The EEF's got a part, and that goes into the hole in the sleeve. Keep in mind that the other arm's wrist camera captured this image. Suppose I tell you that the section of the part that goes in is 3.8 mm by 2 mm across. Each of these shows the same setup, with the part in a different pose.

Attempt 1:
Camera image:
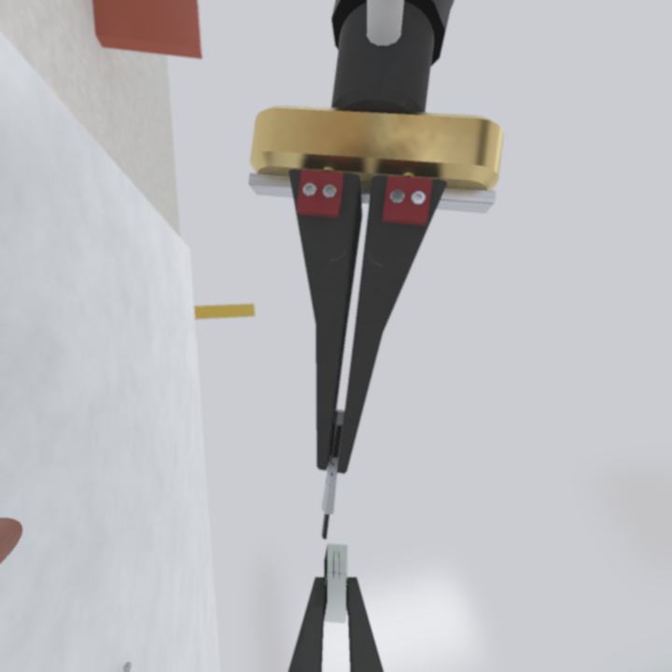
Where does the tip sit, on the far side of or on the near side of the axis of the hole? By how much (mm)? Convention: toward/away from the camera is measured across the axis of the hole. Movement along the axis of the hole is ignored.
2.4 mm to the far side
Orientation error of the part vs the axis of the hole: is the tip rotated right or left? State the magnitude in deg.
7 degrees left

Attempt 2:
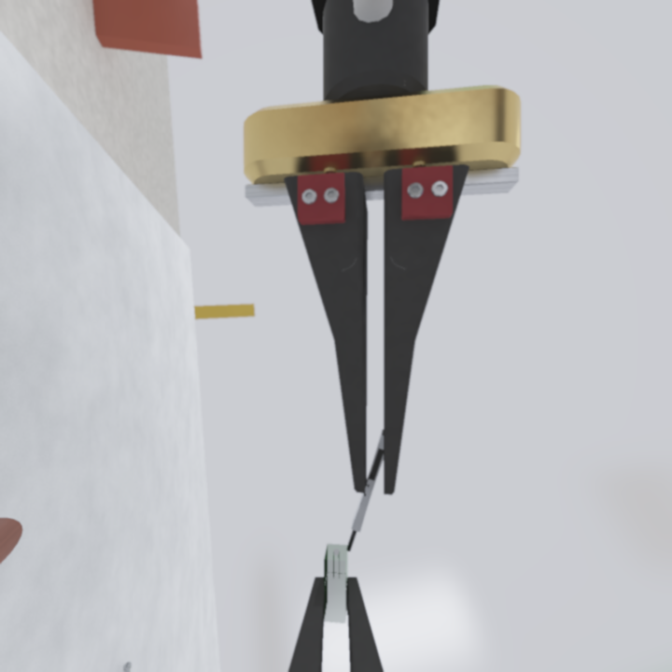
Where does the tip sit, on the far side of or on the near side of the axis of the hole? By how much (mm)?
0.2 mm to the far side
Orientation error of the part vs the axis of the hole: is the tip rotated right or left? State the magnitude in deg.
16 degrees left

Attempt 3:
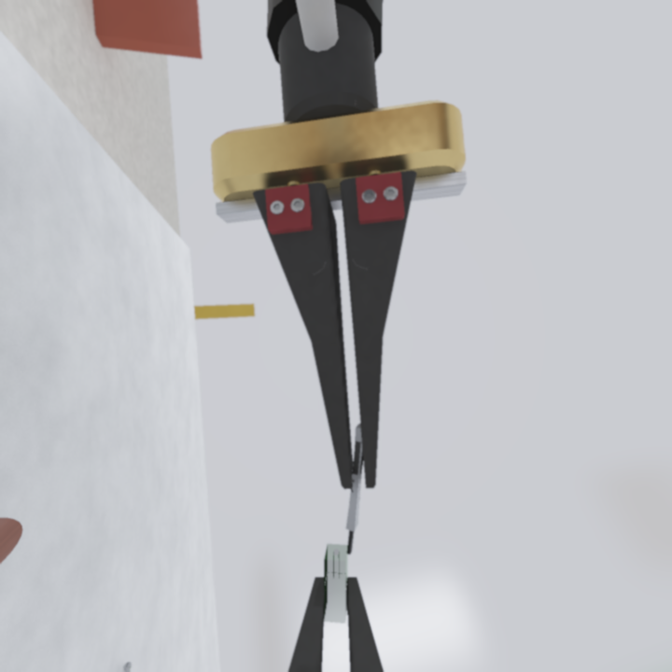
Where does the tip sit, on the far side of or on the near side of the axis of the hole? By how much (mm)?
0.3 mm to the near side
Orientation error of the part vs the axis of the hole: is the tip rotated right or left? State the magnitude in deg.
5 degrees left

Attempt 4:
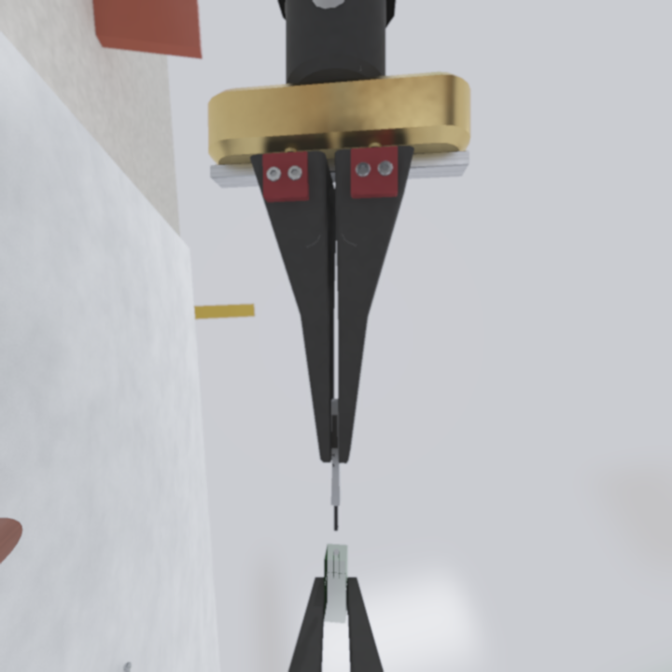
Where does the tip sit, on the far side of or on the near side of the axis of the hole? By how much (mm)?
0.0 mm
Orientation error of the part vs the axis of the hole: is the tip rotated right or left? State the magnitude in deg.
0 degrees
